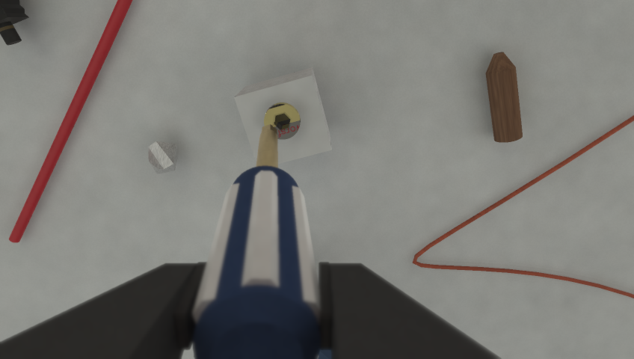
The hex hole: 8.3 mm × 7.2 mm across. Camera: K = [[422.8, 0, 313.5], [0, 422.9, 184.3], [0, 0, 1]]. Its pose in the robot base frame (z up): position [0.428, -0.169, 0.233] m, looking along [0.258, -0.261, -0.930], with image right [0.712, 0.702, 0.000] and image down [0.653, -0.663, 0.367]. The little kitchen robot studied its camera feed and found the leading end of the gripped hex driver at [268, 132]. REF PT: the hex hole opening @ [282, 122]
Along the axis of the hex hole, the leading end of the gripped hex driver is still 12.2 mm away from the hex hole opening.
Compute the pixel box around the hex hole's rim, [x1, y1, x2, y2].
[273, 113, 290, 130]

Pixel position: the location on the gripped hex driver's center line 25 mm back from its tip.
[268, 148]

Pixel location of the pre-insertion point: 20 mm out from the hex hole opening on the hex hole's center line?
[278, 132]

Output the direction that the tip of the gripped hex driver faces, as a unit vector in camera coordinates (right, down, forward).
[-0.08, -0.37, 0.92]

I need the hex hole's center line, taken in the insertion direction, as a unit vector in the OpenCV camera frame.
[0.00, -0.37, 0.93]

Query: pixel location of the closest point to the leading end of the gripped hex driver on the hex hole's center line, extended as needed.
[280, 128]

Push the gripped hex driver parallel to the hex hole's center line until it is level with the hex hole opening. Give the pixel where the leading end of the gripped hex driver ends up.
[271, 125]

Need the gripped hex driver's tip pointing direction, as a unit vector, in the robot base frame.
[-0.06, -0.06, -1.00]

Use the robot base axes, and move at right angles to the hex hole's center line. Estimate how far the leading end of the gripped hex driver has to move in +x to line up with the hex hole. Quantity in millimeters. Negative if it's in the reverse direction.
2.4

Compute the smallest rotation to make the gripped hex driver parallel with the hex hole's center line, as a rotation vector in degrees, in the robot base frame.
[3, -4, 0]

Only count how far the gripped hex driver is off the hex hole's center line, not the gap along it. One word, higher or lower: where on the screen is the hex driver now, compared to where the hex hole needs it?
lower

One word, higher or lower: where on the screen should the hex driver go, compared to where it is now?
higher

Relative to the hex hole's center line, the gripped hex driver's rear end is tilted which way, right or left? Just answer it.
right
